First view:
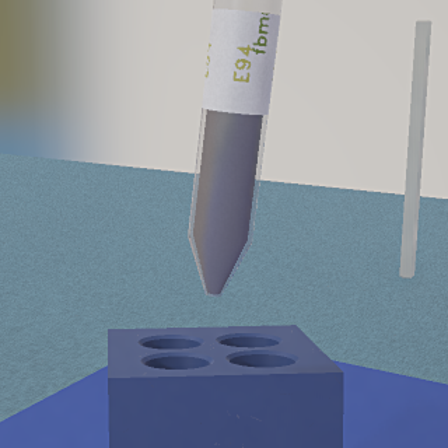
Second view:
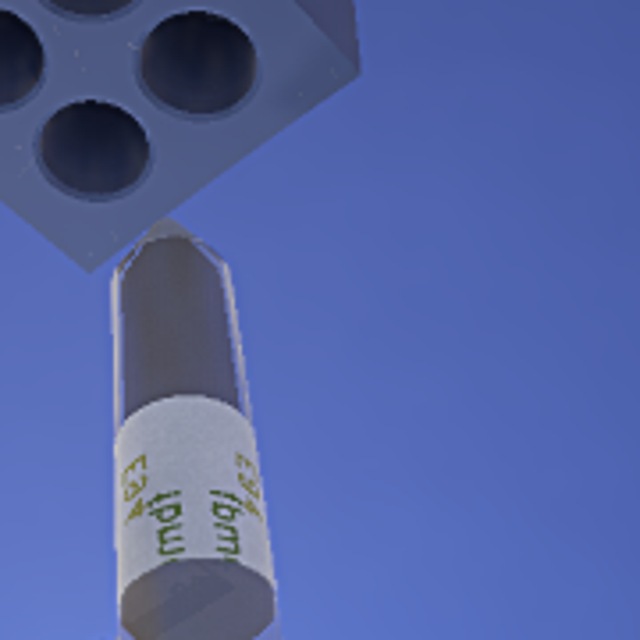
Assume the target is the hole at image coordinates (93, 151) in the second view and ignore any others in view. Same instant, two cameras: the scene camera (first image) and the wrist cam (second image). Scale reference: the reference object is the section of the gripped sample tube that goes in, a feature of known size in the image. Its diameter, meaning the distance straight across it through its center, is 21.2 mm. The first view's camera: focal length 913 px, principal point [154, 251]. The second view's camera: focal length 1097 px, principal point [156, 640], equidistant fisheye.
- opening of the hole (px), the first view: [177, 360]
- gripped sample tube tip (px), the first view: [213, 294]
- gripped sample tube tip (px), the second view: [166, 229]
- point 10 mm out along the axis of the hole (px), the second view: [85, 174]
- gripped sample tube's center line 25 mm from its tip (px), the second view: [173, 305]
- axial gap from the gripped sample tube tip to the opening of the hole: 25.6 mm
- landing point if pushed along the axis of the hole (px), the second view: [179, 164]
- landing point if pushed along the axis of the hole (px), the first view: [213, 369]

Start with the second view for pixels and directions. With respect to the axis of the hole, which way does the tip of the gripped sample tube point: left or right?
left

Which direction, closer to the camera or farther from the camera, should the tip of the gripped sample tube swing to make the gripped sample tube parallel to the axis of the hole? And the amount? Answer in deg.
2.0° closer

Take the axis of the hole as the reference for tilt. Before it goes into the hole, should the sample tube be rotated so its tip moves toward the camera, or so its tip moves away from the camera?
It should be rotated so its tip moves toward the camera.
